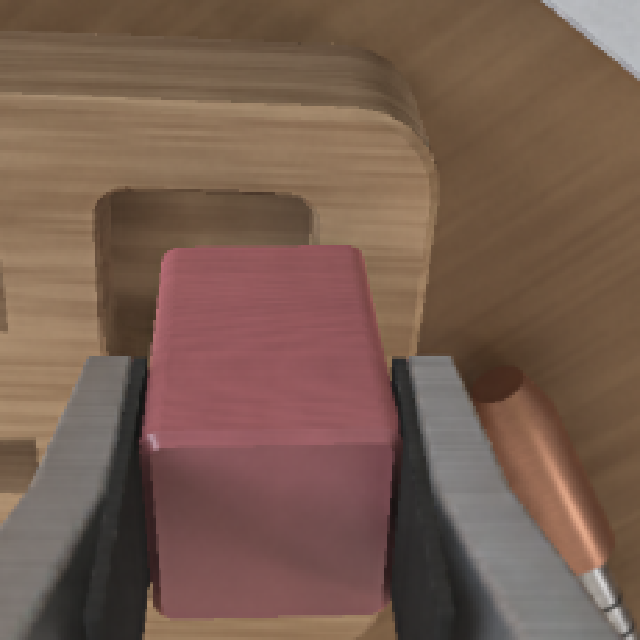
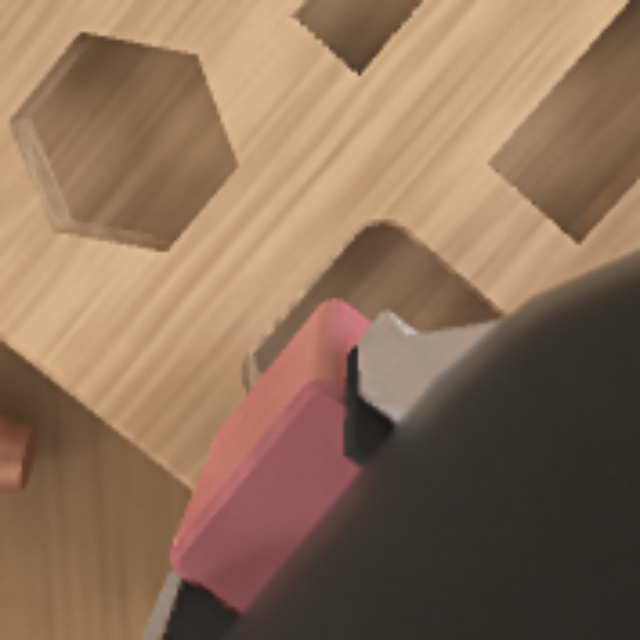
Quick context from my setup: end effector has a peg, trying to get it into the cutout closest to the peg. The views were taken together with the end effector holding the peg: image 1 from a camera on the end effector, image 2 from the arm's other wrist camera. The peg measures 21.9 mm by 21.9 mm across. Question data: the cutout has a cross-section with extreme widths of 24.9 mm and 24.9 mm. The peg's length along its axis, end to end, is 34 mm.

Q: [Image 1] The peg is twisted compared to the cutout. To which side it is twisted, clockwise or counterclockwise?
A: Counterclockwise

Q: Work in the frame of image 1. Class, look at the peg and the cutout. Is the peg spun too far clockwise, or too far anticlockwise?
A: anticlockwise

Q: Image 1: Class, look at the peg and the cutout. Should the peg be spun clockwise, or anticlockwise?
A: clockwise

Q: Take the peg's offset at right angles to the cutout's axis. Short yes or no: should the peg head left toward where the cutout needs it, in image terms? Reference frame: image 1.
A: Yes

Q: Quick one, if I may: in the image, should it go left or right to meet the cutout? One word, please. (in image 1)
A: left

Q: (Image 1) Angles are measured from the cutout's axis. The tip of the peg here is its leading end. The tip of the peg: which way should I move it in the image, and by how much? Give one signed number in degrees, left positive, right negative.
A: -1.6°

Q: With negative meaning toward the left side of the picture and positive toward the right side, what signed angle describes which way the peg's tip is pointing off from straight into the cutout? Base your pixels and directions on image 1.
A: -1.6°

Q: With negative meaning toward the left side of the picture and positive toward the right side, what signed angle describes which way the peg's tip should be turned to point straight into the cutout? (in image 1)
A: +1.6°
